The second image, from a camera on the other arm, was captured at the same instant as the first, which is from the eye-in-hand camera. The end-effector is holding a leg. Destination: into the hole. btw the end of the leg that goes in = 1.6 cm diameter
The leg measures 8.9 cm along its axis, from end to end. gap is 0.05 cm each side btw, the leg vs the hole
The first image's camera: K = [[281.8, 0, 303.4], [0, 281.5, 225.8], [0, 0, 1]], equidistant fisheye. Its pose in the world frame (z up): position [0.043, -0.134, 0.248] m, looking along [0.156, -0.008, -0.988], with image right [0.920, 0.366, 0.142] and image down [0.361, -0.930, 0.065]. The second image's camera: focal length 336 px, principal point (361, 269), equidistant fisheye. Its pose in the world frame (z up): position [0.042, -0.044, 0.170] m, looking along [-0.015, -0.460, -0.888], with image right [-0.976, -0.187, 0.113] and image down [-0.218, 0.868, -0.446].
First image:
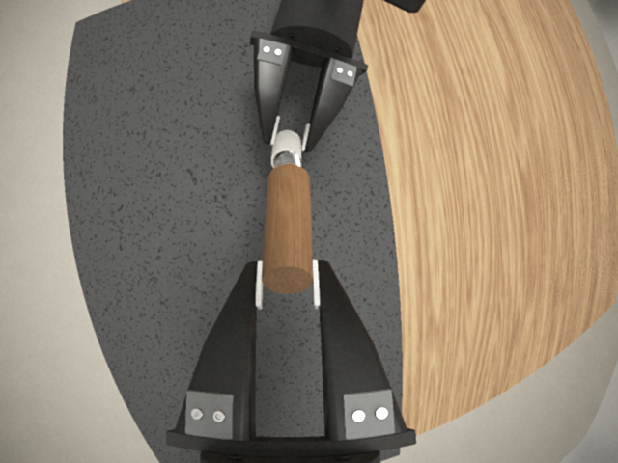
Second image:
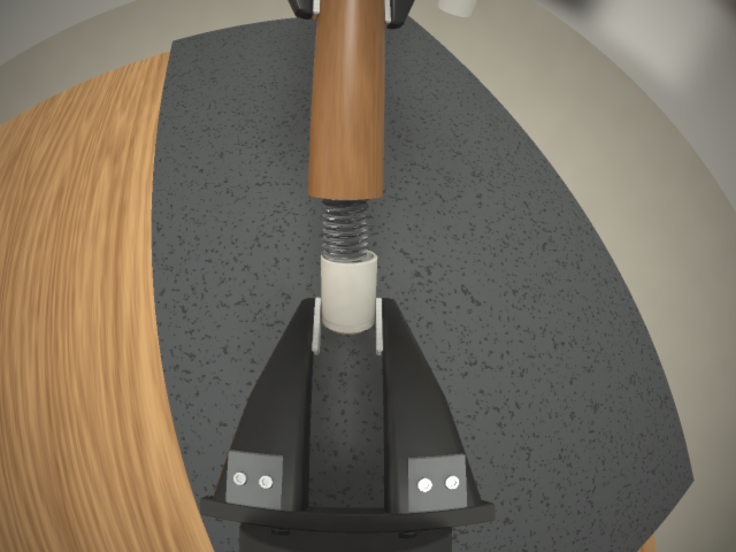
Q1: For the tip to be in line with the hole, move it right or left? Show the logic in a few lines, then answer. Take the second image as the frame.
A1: Tip at (344, 255), hole at (349, 255)
Gap along the axis ≈ 0.3 mm
Pushed straight in, it lands at (344, 256)
Its miss has a component of 4.7 px left
Scale that way ≈ 2.9 px/mm
Offset = 4.7 / 2.9 = 1.6 mm
Final answer: Right
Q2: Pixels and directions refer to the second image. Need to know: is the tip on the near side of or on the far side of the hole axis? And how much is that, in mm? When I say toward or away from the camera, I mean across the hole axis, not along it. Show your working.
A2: The second image: tip at (344, 255), hole at (349, 255)
The first image: tip at (289, 161), hole at (286, 162)
Let g be the gap along the axis, d the offset away from the second image's camera, and s the offset to the right in the second image
s ≈ -1.6 mm
In the second image it looks 0.0 mm out along the axis: 0.96 g + 0.29 d = 0.0
In the first image it looks -0.5 mm out along the axis: 0.57 g + 0.81 d - 0.17 s = -0.5
Solving: g = 0.4 mm, d = -1.2 mm
Final answer: Near side, 1.2 mm
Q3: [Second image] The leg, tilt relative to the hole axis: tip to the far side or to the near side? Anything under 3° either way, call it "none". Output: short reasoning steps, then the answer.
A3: If it were straight, the leg would be seen about 73° from end-on
It's seen about 72° from end-on
Its tail end leans 73 - 72 = 1° to the near side, so its tip points to the far side
Final answer: none
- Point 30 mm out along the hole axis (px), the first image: (285, 192)
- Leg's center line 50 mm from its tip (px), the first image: (288, 215)
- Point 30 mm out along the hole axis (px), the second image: (350, 167)
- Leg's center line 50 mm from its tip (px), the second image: (347, 105)
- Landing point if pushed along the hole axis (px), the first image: (289, 161)
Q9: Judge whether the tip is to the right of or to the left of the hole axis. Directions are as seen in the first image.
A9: Right
